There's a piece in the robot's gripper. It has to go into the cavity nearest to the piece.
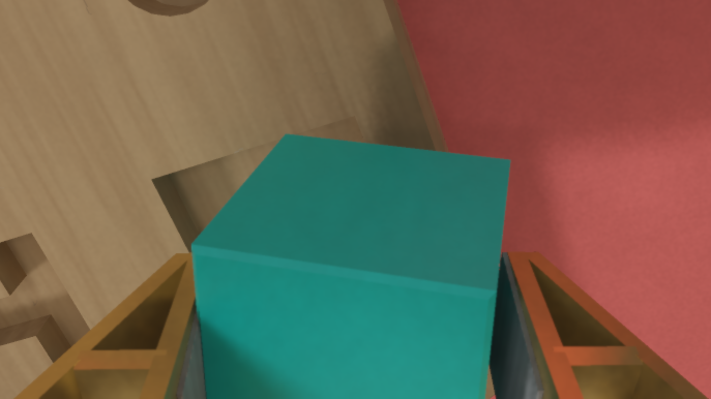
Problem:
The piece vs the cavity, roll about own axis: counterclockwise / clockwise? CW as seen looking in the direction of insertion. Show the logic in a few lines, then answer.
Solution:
Across its leading end, its midline runs from [293, 227] to [495, 256]
Matched to the cavity, that would run from [300, 258] to [491, 223]
So it's rolled about 21° clockwise
Answer: Clockwise
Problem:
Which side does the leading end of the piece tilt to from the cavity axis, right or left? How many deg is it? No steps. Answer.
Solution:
Right, 11°
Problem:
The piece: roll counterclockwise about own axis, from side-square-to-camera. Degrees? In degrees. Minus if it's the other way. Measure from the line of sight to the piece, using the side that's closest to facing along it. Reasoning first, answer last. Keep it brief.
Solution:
Across its leading end, its midline runs from [293, 227] to [495, 256]
Square to the camera, that would run from [296, 204] to [489, 279]
So it's rolled about 16° counterclockwise
Answer: 16
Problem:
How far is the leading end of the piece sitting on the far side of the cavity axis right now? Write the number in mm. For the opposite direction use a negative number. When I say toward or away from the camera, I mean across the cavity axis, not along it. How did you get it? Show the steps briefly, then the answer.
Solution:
Leading end at [391, 241], cavity at [291, 239]
Gap along the axis ≈ 10.1 mm
Pushed straight in, it lands at [392, 206]
Its miss has a component of 46.6 px toward the camera
Scale that way ≈ 5.51 px/mm
Offset = 46.6 / 5.51 = 8.5 mm
Answer: -8.5
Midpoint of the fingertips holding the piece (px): [358, 303]
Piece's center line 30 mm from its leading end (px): [334, 393]
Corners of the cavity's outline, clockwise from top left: [151, 179], [354, 115], [424, 295], [237, 345]
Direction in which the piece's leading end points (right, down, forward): [0.22, -0.36, 0.90]
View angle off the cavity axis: 33°
